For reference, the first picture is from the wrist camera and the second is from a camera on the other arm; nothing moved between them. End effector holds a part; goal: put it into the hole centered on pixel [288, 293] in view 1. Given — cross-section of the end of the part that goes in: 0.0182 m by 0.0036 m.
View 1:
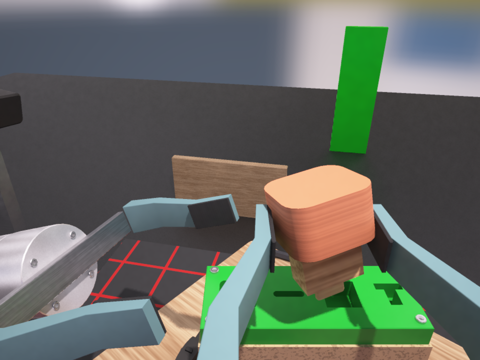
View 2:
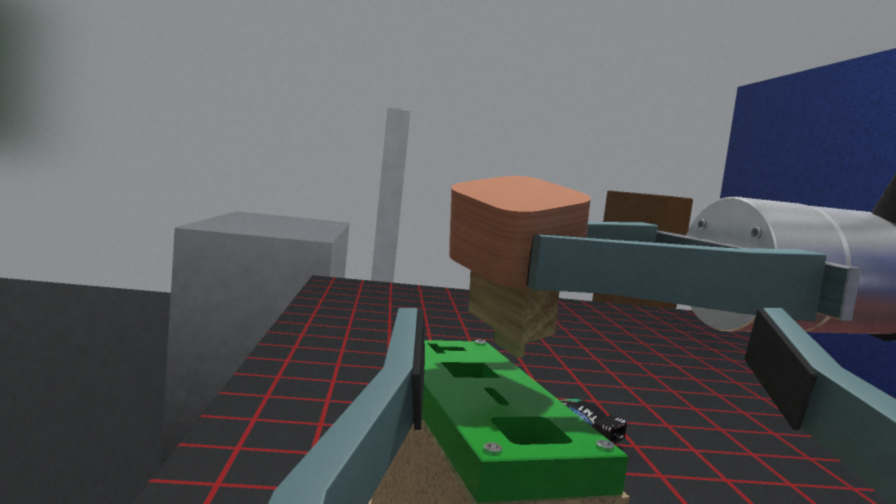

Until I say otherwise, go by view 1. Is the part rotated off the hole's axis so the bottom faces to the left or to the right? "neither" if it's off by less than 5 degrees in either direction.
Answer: Right

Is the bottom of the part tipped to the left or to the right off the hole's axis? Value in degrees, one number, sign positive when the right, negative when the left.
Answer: 13
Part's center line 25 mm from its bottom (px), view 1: (324,257)
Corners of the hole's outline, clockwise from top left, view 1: (273,290), (303,290), (304,296), (273,296)

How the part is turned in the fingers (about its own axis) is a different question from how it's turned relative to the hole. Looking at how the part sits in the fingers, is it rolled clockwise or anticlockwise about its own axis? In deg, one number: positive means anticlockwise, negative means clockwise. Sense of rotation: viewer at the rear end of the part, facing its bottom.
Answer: 17
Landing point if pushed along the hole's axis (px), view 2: (505,378)
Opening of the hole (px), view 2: (496,396)
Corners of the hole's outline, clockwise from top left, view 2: (482,387), (493,387), (511,405), (499,405)
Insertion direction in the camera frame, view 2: [-0.11, 0.99, 0.12]
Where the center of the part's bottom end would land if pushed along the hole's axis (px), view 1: (327,309)
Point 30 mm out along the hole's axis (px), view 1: (292,256)

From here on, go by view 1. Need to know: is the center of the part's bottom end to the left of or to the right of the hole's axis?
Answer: Right

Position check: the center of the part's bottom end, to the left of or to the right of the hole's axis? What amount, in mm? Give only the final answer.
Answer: 24 mm right

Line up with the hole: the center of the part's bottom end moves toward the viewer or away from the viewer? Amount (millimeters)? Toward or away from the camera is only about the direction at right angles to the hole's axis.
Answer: 6 mm away

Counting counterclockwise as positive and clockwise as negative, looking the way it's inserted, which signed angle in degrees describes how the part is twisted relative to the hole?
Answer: 18°
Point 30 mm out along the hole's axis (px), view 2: (505,321)
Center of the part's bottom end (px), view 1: (330,293)

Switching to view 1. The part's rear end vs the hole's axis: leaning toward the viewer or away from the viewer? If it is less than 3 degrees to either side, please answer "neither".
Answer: Away

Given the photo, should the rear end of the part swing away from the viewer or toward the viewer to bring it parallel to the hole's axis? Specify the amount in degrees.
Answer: 5 degrees toward
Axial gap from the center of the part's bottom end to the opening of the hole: 13 mm
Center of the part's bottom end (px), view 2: (508,348)
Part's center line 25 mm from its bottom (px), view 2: (512,295)
